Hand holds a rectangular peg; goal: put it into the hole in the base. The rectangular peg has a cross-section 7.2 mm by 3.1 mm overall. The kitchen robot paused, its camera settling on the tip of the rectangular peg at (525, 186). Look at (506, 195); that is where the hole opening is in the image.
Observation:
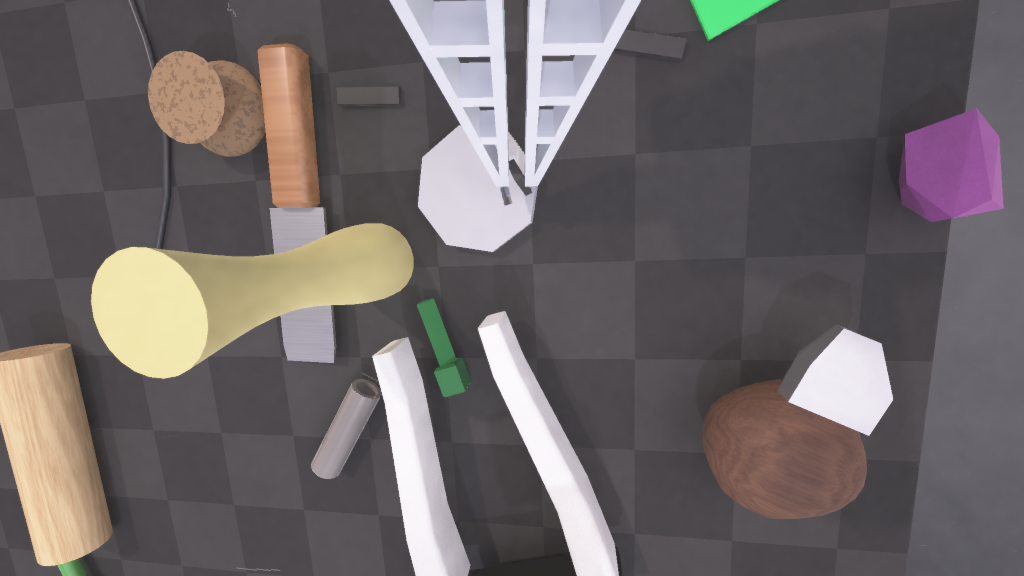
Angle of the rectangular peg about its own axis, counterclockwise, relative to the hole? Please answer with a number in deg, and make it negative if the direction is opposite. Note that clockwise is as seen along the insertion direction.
12
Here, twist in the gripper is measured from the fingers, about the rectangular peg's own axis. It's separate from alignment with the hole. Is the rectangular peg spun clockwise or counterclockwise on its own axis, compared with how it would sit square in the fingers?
counterclockwise
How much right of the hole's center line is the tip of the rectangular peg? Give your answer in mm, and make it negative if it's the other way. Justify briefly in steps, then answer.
Tip at (525, 186), hole at (506, 195)
Gap along the axis ≈ 0.7 mm
Pushed straight in, it lands at (525, 186)
Its miss has a component of 19.5 px right
Scale that way ≈ 2.4 px/mm
Offset = 19.5 / 2.4 = 8.1 mm
Answer: 8.1
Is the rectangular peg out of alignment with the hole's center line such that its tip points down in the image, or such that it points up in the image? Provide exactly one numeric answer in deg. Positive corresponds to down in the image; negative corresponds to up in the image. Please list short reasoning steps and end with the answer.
Tip at (525, 186)
20 mm back along its center line: (517, 175)
If it were straight, that would be at (518, 183)
The difference has a component of 8.3 px up in the image
At about 2.83 px/mm, that's 8.3 / 2.83 = 2.9 mm
Its tail end leans asin(2.9 / 20) = 8° that way, so its tip points down in the image
Answer: 8
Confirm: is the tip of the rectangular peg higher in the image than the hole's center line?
yes
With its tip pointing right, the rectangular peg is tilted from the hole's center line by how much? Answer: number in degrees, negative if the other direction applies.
0
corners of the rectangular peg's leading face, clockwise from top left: (518, 180), (525, 176), (532, 192), (525, 196)
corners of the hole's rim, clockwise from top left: (499, 187), (507, 185), (512, 203), (504, 205)
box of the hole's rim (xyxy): [499, 185, 512, 205]
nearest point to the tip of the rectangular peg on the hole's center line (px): (505, 195)
